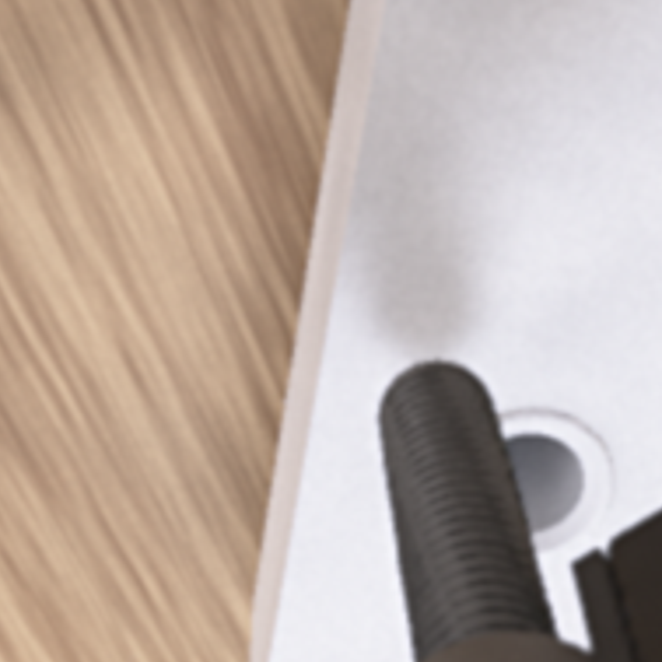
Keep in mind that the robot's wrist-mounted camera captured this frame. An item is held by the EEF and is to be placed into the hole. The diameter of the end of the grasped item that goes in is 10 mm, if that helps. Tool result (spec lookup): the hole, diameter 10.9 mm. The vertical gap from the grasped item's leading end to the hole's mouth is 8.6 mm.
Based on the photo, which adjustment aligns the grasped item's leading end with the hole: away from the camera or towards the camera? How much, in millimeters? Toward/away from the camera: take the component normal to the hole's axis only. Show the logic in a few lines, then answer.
Tip at (435, 411), hole at (529, 492)
Gap along the axis ≈ 8.6 mm
Pushed straight in, it lands at (428, 366)
Its miss has a component of 143.2 px towards the camera
Scale that way ≈ 9.86 px/mm
Offset = 143.2 / 9.86 = 14.5 mm
So: away, 14.5 mm

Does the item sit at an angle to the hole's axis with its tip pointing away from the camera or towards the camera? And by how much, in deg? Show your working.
If it were straight, the item would be seen about 27° from end-on
It's seen about 28° from end-on
Its tail end leans 28 - 27 = 1° away from the camera, so its tip points towards the camera
So: towards, 1°

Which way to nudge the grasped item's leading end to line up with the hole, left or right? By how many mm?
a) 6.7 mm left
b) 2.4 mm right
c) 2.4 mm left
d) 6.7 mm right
d

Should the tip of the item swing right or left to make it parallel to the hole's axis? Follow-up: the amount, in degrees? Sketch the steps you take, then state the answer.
Tip at (435, 411)
30 mm back along its center line: (480, 620)
If it were straight, that would be at (465, 616)
The difference has a component of 13.4 px right
At about 15.02 px/mm, that's 13.4 / 15.02 = 0.9 mm
Its tail end leans asin(0.9 / 30) = 2° that way, so its tip points left
So: right, 2°
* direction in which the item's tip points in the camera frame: [-0.07, -0.58, 0.81]
